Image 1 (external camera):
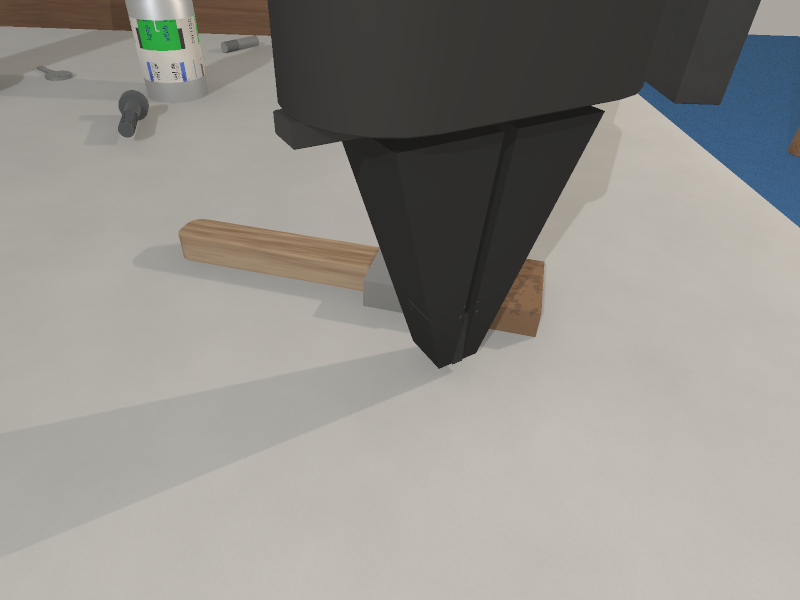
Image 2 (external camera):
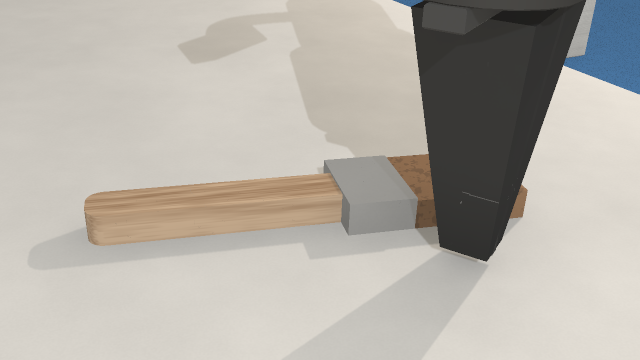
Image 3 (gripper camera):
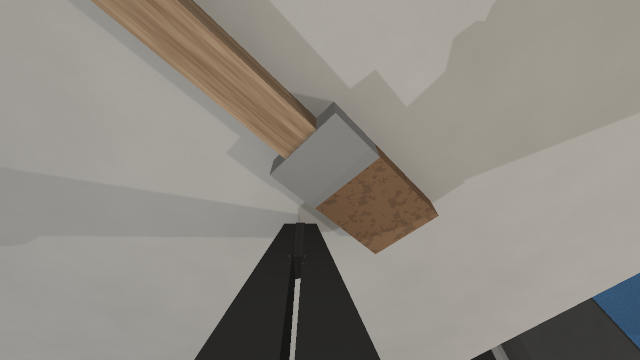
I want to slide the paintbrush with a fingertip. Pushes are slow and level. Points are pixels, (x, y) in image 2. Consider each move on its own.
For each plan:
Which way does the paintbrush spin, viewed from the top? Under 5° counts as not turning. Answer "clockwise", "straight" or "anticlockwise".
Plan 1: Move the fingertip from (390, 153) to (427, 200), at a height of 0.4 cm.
clockwise
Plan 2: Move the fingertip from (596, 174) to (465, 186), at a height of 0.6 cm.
straight
